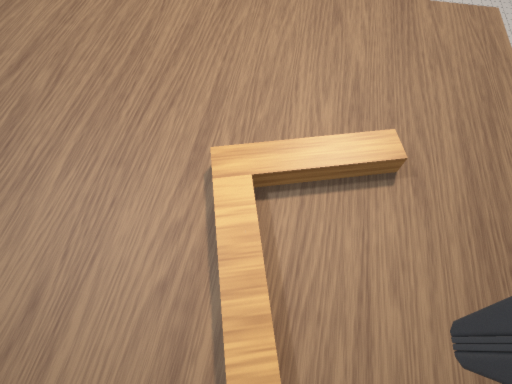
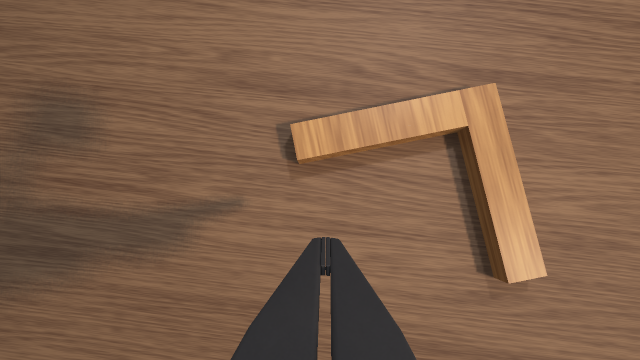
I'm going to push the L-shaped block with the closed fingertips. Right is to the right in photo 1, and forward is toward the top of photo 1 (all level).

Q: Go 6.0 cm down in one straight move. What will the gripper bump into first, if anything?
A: Nothing
